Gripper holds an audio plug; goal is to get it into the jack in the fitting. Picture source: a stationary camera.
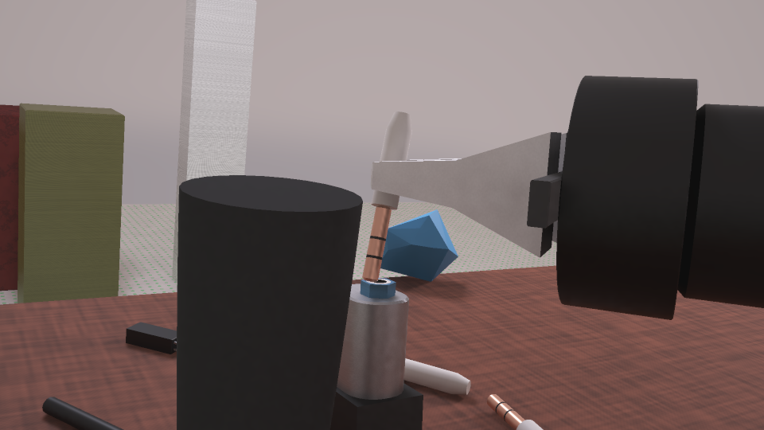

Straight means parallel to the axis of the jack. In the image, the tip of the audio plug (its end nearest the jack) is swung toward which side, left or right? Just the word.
left
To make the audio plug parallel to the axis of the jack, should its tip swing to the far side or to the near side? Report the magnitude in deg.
15.1° to the far side
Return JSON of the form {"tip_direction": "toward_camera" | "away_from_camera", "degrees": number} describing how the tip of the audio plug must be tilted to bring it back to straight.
{"tip_direction": "away_from_camera", "degrees": 15.1}
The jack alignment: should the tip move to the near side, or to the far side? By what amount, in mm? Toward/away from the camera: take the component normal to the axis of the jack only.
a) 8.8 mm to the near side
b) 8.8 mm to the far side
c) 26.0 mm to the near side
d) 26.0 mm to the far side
b
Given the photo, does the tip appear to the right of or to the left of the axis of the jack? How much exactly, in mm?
3.5 mm left
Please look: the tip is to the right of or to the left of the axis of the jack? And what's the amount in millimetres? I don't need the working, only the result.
3.5 mm left
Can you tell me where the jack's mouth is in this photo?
[378, 281]
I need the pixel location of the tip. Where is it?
[369, 281]
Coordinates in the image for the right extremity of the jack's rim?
[386, 281]
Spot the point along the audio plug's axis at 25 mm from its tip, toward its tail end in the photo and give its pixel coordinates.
[381, 219]
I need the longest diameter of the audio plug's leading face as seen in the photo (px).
11
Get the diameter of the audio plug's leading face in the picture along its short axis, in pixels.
0
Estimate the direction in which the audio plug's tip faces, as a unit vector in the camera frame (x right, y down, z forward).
[-0.19, 0.97, -0.15]
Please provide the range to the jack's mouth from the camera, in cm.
29.4 cm
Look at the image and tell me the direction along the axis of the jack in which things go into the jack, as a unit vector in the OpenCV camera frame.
[-0.06, 0.99, 0.12]
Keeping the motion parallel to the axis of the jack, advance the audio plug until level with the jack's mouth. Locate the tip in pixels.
[369, 285]
